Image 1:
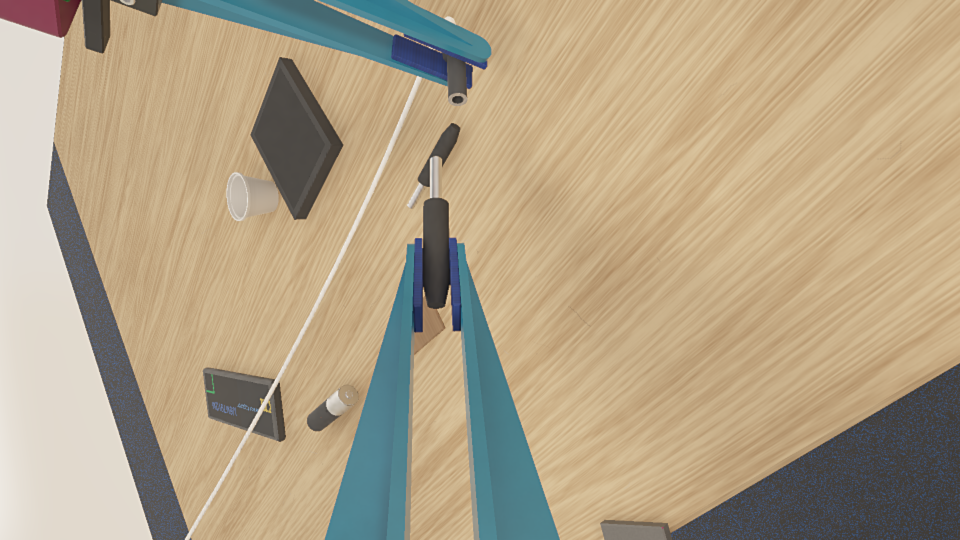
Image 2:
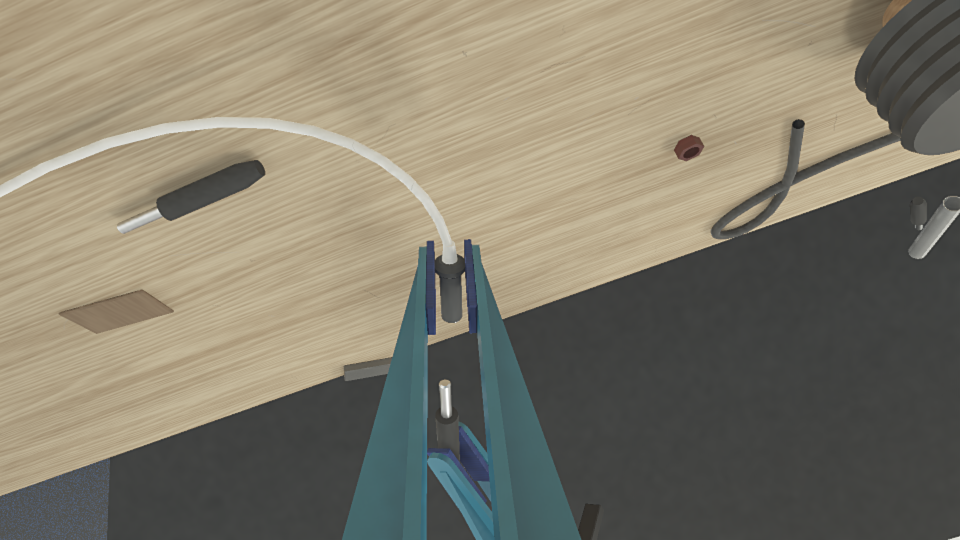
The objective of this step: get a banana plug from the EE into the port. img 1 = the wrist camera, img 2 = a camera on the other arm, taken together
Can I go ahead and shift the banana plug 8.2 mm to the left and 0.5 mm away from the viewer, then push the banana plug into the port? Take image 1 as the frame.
Not yet. That move goes the wrong way. Shift the banana plug 8.2 mm to the right and 0.5 mm away from the viewer. Then slide it straight in.
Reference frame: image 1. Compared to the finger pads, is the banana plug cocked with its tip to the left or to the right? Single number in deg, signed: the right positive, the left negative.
+1
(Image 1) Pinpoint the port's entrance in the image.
(457, 99)
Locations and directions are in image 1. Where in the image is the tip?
(436, 158)
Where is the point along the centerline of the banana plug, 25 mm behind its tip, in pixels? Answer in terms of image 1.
(436, 223)
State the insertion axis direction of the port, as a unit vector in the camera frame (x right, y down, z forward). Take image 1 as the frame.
[-0.05, -0.91, 0.40]
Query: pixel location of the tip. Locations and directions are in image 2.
(444, 383)
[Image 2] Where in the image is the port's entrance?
(451, 315)
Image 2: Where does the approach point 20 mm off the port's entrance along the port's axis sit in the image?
(453, 355)
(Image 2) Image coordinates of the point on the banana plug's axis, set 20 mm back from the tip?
(446, 418)
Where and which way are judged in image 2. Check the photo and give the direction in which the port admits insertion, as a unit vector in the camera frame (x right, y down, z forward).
[0.00, -0.76, -0.66]
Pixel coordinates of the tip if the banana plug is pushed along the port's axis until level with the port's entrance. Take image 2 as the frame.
(442, 332)
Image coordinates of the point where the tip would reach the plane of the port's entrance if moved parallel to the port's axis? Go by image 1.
(434, 99)
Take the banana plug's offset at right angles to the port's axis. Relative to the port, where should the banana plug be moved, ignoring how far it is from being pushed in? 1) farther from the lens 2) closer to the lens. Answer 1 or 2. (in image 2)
1
